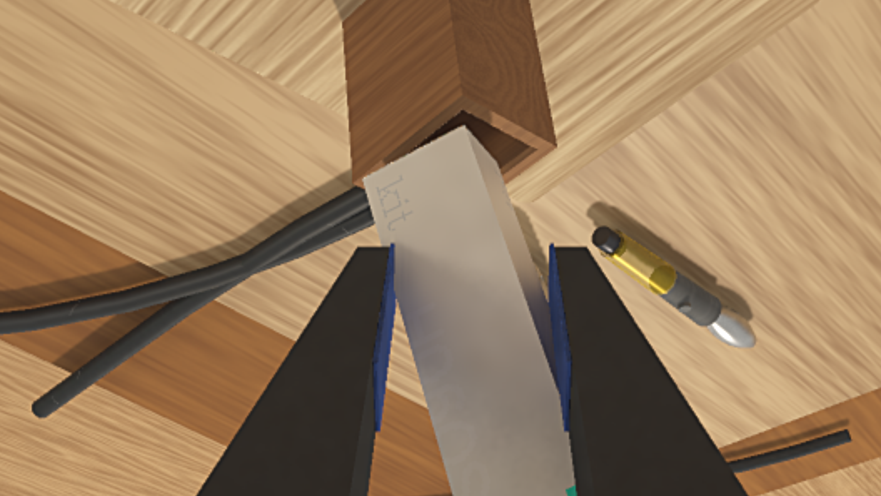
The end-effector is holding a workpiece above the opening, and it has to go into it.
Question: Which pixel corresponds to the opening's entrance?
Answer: (454, 165)
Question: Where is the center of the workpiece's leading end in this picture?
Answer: (429, 166)
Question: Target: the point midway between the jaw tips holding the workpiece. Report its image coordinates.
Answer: (472, 272)
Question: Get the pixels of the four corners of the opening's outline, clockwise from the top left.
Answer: (378, 180), (463, 113), (531, 149), (446, 212)
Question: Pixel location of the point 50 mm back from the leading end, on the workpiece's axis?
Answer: (516, 433)
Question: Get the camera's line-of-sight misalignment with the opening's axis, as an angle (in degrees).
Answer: 52°
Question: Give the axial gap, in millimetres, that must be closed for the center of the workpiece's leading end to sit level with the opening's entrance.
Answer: 3.9 mm
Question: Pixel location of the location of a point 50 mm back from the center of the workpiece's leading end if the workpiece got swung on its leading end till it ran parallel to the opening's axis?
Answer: (459, 437)
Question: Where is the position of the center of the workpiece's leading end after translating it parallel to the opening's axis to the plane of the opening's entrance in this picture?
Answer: (427, 149)
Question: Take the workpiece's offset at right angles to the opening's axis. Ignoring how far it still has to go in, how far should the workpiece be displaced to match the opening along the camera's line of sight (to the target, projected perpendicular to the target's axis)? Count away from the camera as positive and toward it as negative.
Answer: +5.3 mm
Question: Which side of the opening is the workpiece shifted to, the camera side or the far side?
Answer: The camera side, 5.3 mm.
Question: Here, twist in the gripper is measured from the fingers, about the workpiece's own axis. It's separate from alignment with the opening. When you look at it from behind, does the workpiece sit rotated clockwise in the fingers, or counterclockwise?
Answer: counterclockwise
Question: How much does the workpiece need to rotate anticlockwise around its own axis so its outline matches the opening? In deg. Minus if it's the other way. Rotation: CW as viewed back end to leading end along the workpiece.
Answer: 21
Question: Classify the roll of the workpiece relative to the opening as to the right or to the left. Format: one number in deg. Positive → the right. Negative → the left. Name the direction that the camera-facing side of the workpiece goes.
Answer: 21
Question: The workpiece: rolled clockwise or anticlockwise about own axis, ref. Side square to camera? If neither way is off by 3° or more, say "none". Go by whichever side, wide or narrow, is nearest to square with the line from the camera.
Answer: anticlockwise
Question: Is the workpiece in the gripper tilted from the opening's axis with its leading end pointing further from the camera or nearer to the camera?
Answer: nearer
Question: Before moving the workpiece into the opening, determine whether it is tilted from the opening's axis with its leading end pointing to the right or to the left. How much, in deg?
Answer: left, 9°
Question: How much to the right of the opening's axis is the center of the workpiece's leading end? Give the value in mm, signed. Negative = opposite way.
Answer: -4.3
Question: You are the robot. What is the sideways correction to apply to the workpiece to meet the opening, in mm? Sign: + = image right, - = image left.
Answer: +4.3 mm
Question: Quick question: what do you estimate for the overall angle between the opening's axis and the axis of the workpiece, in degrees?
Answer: 10°
